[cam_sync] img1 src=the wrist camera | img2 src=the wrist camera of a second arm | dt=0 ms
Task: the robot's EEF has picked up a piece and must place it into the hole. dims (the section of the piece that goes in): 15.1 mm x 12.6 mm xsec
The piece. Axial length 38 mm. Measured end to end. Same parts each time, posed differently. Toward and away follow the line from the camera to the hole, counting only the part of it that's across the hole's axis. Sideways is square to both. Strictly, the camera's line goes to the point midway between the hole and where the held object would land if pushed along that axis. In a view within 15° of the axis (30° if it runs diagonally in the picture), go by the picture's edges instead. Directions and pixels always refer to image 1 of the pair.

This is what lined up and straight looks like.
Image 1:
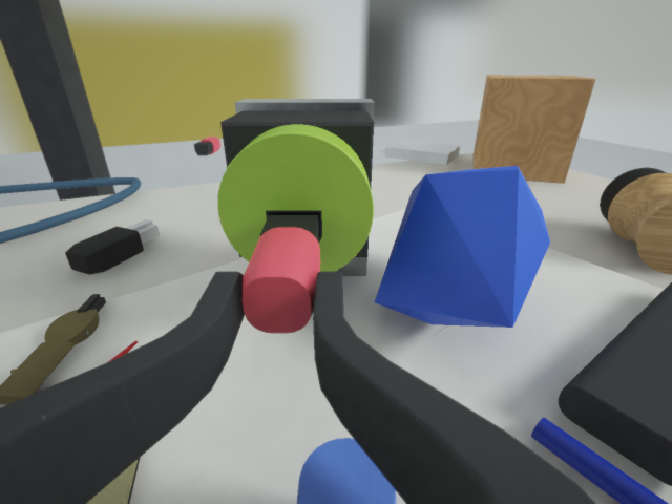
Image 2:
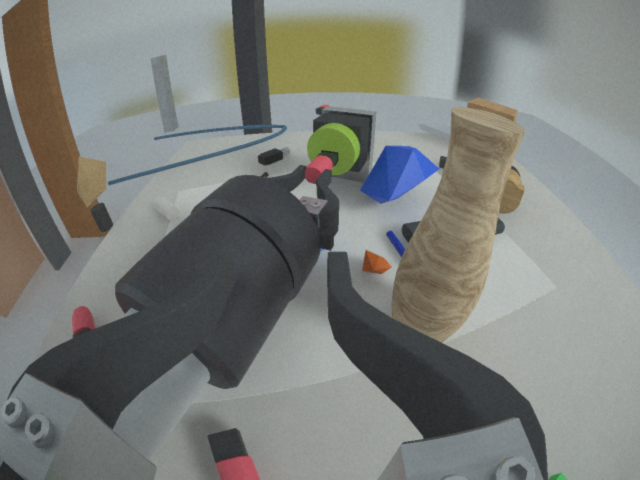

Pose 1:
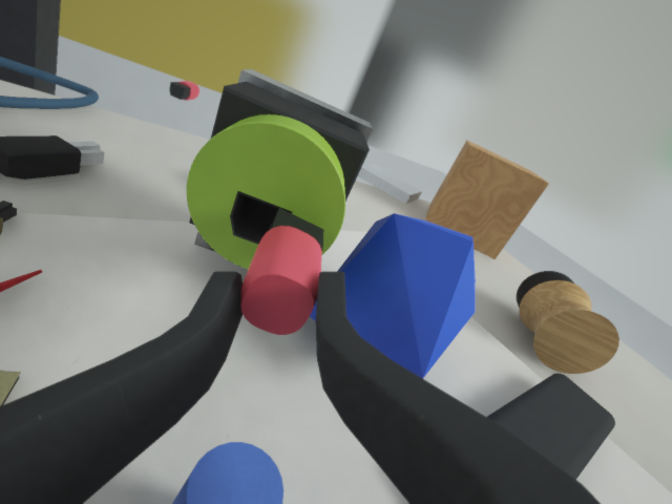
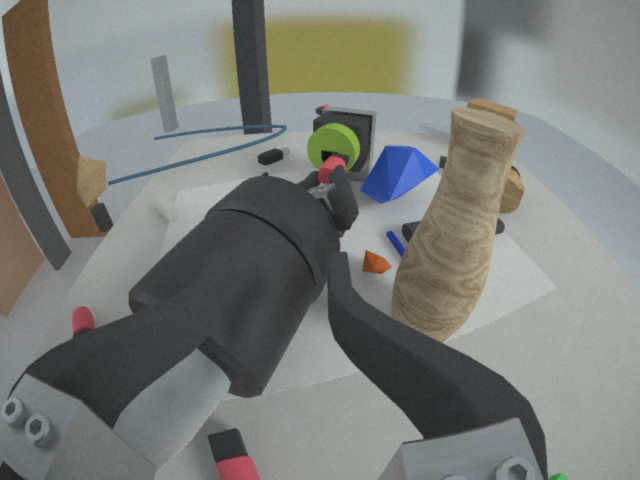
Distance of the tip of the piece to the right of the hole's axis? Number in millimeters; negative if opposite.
11.4

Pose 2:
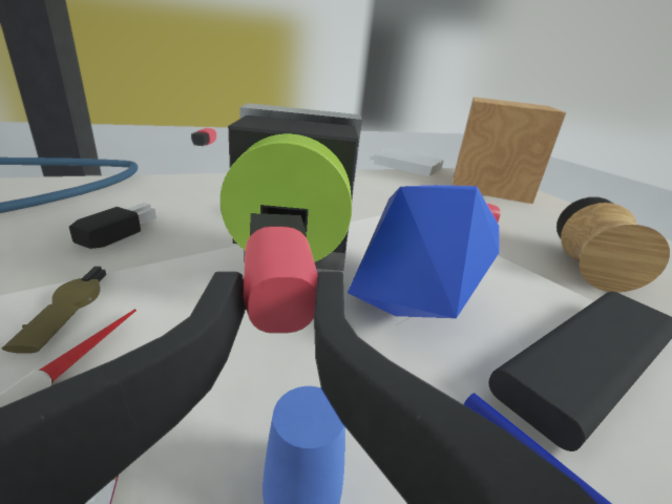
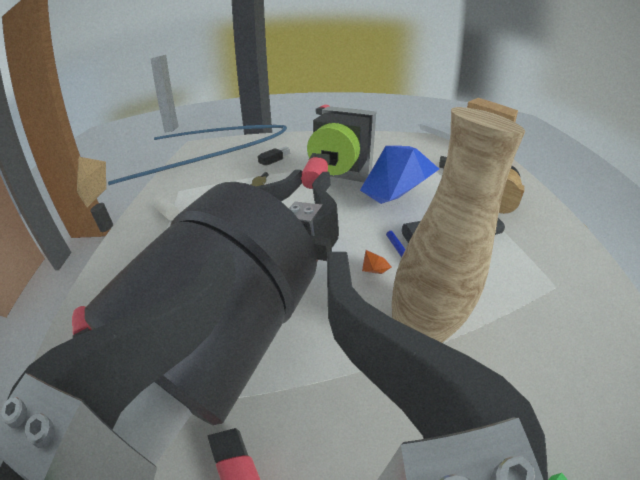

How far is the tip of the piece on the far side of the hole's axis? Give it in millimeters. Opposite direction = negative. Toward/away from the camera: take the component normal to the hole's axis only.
-6.3

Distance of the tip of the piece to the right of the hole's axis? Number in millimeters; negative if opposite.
-2.0
